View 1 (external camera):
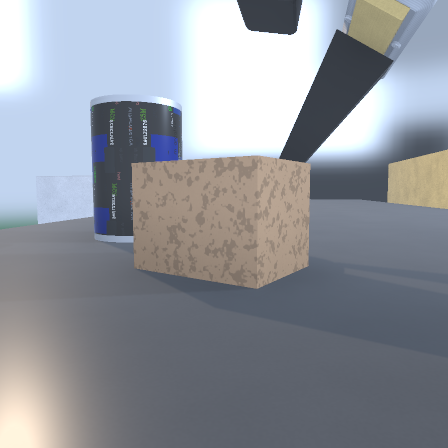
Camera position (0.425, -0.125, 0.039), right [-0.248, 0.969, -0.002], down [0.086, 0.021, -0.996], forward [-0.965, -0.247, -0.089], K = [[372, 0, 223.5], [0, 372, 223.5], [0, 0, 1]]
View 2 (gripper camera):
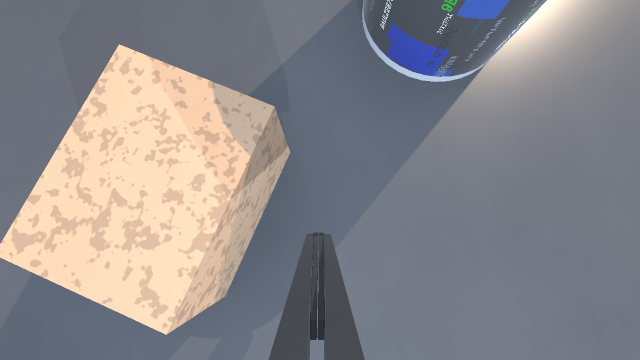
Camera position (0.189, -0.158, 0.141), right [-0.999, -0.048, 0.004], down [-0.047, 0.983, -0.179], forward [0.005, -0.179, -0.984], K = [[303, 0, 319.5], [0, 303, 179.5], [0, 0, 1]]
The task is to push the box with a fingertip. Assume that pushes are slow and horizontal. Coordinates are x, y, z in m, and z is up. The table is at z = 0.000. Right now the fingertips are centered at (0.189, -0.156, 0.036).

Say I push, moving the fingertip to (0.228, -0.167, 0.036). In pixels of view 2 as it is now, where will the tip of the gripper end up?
(209, 202)

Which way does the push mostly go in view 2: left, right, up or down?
left

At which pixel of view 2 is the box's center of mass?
(180, 190)

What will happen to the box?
It slides along with almost no turn.
